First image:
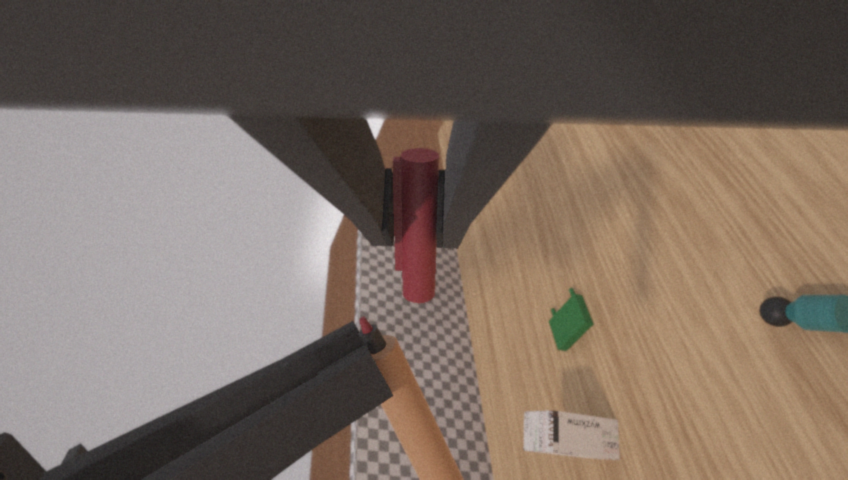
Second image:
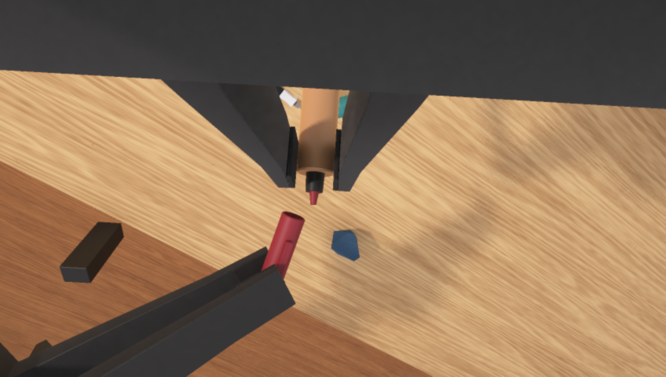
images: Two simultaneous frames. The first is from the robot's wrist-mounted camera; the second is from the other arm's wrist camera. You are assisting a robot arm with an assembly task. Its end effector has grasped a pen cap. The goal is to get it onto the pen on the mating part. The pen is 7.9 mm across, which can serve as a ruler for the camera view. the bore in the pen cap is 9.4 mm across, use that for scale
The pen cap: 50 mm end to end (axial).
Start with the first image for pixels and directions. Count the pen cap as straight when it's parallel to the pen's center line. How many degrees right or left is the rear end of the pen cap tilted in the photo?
18° right.
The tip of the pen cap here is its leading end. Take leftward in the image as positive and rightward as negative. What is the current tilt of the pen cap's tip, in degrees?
18°
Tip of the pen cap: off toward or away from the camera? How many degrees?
Away, 16°
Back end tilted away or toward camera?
toward
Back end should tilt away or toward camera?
away
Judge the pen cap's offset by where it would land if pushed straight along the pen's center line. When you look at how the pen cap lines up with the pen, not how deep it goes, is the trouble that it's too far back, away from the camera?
No
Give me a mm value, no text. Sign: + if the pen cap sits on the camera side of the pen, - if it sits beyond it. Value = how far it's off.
7.8
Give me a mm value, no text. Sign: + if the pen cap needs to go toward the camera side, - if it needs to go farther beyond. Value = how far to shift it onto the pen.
-7.8
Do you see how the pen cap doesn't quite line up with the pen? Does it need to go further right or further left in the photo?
It needs to go further left.
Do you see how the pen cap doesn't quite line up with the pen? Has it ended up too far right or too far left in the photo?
It's ended up too far right.
